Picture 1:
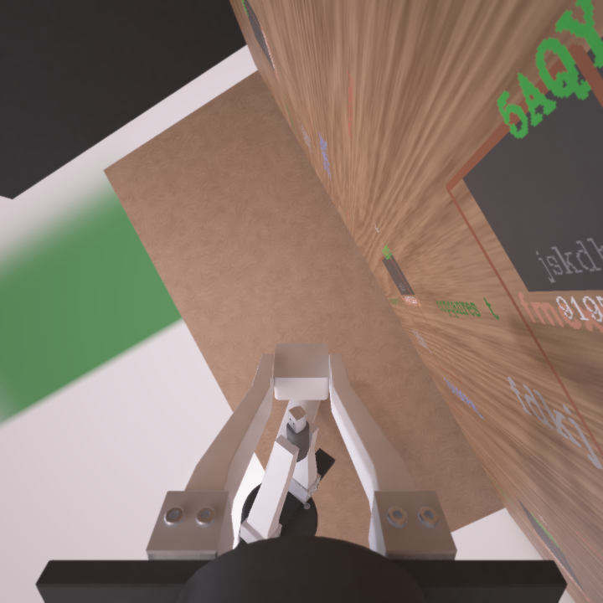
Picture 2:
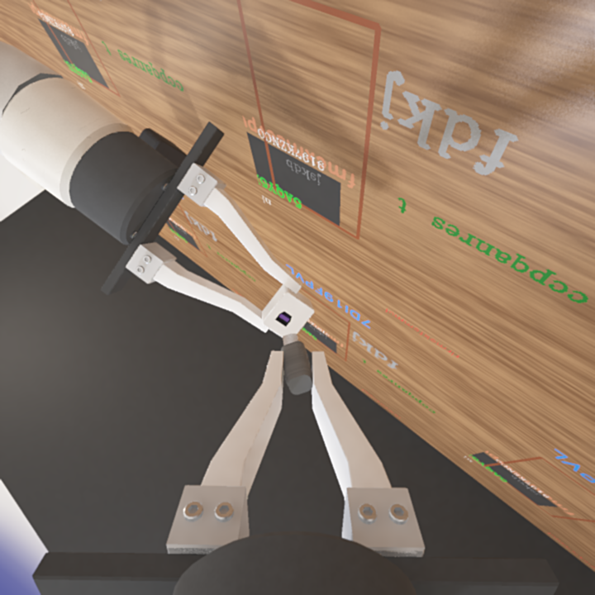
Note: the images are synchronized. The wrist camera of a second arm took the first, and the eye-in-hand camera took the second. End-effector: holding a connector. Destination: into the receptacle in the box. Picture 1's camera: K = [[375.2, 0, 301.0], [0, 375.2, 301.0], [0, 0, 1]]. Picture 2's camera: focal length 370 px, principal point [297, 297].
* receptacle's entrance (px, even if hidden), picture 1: [297, 384]
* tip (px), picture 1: [297, 412]
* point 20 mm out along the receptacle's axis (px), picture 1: [297, 409]
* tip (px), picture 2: [291, 340]
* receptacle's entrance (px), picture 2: [284, 318]
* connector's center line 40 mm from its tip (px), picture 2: [300, 382]
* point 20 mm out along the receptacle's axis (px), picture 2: [287, 333]
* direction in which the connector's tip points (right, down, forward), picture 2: [-0.11, -0.34, 0.93]
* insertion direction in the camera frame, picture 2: [-0.11, -0.34, 0.93]
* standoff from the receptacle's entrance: 25 mm
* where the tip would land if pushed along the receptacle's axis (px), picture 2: [287, 320]
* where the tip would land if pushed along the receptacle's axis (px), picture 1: [297, 380]

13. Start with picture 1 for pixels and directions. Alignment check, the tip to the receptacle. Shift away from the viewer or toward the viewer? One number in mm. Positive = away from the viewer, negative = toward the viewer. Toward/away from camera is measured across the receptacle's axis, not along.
-3

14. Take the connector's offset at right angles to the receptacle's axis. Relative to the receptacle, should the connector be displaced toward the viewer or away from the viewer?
Toward the viewer

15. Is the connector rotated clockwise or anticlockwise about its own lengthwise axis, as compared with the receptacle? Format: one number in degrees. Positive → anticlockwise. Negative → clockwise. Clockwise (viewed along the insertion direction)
-34.0
